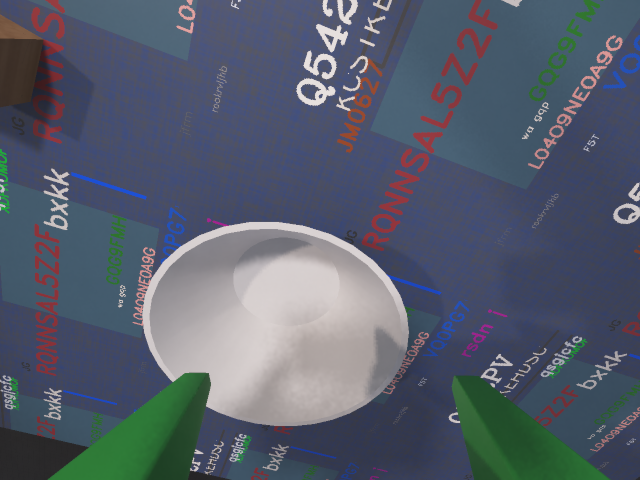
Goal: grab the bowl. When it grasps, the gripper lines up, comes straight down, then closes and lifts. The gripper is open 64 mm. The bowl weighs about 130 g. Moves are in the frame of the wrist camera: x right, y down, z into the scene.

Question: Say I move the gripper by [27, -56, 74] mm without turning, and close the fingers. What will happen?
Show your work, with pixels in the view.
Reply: Open fingertips: [315, 200] and [453, 199]
Their height above the table: 39 mm
Way in: a finger hits the bowl at [292, 225].
Answer: A finger hits the bowl on the way in.

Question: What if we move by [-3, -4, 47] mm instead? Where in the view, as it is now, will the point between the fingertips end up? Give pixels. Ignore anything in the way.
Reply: [318, 324]

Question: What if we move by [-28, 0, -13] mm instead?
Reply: [207, 402]
